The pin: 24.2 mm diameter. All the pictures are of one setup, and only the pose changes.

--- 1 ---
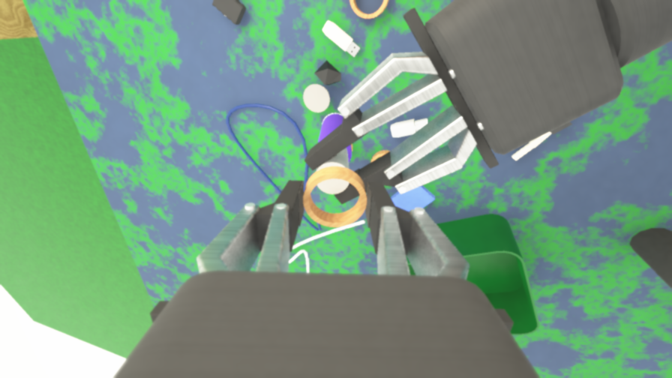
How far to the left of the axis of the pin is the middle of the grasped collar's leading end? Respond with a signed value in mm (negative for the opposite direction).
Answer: -2.2
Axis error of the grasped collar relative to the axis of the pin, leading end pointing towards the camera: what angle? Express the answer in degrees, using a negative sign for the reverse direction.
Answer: 4
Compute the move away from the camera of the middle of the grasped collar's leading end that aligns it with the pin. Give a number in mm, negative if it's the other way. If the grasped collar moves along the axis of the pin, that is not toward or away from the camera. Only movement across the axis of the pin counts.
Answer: -5.2
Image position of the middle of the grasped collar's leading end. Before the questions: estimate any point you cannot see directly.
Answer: (335, 193)
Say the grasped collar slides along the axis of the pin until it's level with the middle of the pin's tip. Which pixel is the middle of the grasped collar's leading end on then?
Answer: (335, 185)
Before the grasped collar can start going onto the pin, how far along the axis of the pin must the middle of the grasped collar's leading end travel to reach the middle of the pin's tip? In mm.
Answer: 12.1 mm

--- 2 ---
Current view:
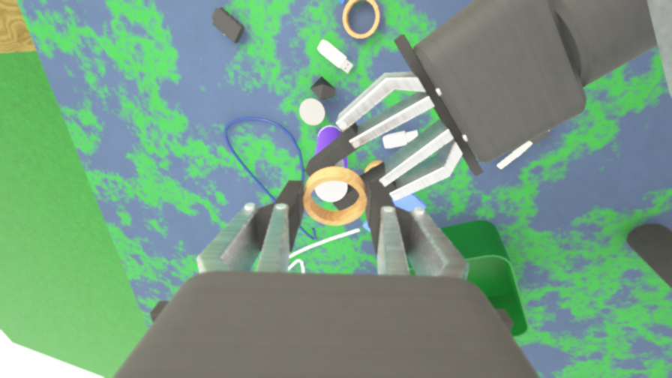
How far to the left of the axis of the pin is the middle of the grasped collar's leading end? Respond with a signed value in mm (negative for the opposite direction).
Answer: -2.7
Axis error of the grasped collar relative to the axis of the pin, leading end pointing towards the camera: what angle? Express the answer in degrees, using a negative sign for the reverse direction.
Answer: 13
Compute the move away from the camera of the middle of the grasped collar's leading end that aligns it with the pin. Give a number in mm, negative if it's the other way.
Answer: 5.9
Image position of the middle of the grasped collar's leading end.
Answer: (335, 192)
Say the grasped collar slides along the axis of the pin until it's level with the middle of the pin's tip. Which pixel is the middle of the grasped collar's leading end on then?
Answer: (334, 179)
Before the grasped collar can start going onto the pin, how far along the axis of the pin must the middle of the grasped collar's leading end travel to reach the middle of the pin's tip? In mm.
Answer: 21.9 mm

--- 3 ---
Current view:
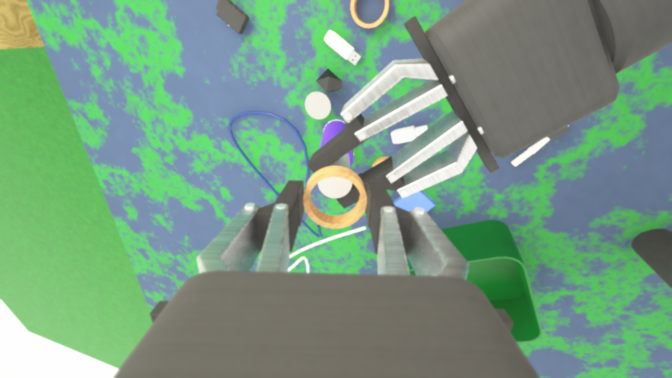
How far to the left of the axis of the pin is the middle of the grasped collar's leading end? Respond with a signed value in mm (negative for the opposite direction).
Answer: -0.3
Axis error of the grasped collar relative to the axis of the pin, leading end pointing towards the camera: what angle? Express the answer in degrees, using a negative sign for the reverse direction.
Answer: 0
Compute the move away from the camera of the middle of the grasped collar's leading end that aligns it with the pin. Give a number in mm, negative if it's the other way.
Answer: -2.8
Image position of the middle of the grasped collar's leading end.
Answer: (335, 194)
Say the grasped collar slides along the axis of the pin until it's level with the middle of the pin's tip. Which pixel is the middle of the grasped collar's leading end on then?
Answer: (335, 186)
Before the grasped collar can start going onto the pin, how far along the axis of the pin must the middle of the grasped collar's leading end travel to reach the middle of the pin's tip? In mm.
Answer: 12.8 mm

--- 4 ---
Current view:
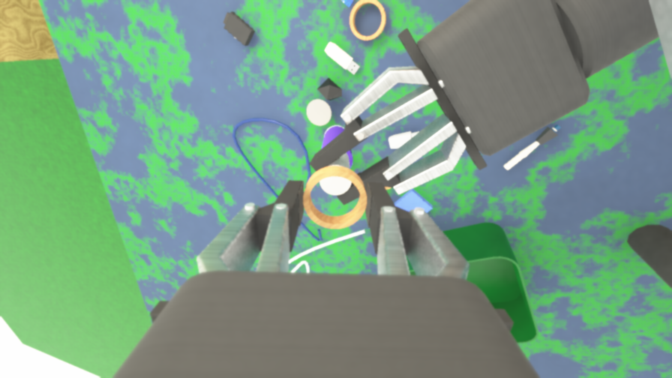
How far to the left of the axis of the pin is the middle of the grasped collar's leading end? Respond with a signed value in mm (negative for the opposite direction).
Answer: 0.0
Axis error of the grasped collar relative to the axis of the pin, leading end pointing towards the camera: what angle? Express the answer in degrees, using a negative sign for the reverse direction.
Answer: 0
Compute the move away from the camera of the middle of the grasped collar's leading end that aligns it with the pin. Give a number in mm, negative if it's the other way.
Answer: 0.0
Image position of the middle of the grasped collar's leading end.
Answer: (335, 194)
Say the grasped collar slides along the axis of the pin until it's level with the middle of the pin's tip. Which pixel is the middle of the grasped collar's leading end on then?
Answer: (335, 180)
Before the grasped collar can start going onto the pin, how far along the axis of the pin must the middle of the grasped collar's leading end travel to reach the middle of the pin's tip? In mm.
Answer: 26.9 mm

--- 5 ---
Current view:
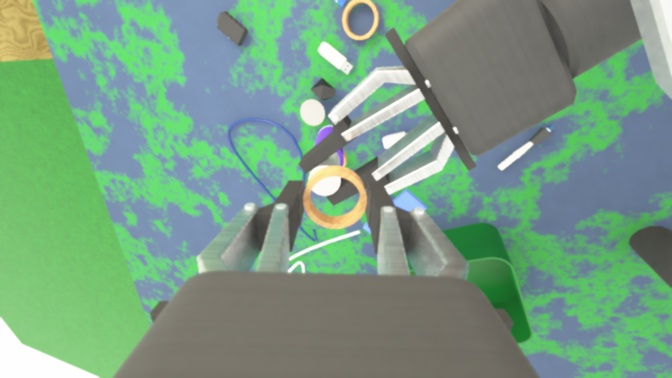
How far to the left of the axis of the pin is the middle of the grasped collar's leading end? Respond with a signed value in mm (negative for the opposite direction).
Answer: -8.3
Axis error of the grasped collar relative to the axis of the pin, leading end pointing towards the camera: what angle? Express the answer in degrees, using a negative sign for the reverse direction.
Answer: 0
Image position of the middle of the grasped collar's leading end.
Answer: (335, 194)
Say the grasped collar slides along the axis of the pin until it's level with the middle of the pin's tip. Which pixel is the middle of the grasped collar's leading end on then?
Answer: (335, 181)
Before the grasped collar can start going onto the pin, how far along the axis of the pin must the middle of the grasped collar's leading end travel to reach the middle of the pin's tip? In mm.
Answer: 25.5 mm
